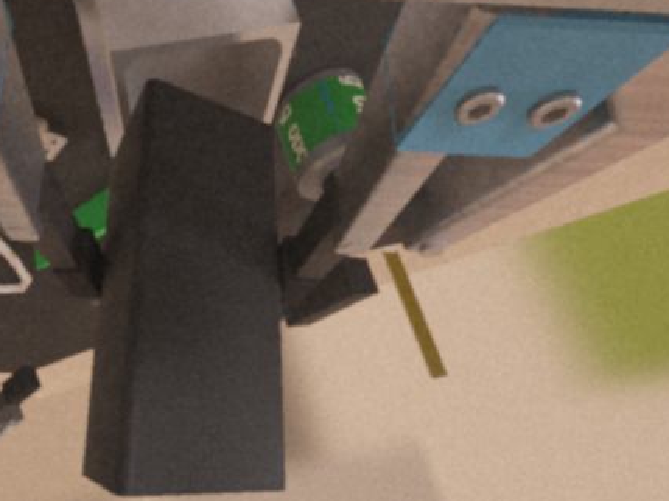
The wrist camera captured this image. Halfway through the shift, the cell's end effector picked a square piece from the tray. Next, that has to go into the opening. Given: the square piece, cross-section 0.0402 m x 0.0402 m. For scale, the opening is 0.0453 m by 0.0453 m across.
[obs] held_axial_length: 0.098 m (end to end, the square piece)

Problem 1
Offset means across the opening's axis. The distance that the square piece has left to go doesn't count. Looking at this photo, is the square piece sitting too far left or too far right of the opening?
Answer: It's sitting too far left.
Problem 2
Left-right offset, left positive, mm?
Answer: 7.1 mm
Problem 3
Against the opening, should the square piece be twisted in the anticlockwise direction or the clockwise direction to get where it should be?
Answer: anticlockwise
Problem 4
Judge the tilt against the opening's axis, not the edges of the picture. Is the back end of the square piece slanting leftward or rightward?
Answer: It slants leftward.
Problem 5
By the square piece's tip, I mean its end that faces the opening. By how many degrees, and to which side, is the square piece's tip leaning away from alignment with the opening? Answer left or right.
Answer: 15 degrees, right
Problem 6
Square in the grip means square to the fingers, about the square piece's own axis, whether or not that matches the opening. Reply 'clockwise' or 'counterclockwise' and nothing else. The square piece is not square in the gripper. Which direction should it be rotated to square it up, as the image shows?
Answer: counterclockwise
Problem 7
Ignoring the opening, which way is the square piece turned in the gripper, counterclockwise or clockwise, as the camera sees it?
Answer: It's turned clockwise in the gripper.
